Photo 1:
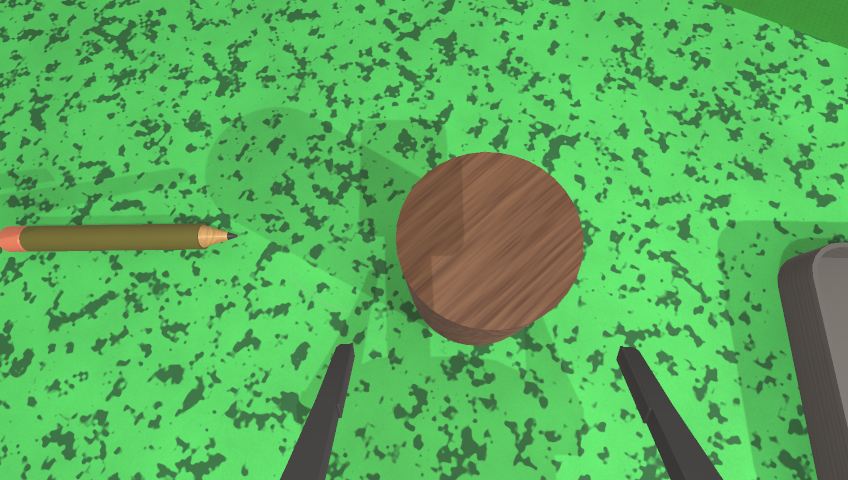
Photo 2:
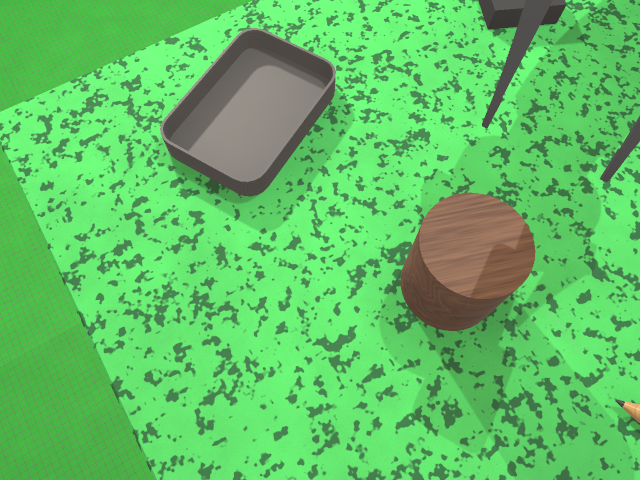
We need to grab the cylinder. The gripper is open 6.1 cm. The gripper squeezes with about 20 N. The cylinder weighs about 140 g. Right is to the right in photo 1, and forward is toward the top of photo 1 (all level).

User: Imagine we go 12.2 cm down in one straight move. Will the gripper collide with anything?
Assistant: Yes.
